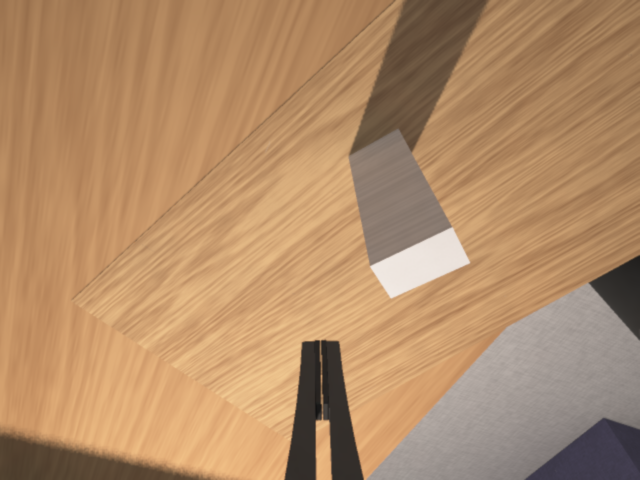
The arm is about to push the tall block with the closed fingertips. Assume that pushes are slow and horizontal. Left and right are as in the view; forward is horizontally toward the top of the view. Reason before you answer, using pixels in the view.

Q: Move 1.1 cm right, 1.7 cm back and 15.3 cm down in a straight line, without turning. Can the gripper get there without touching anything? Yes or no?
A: Path of the gripper's tip: (320, 348) to (333, 184)
Height above the table: 17.0 cm to 1.7 cm
After 12.1 cm, a finger hits the tall block at (370, 266).
Answer: No
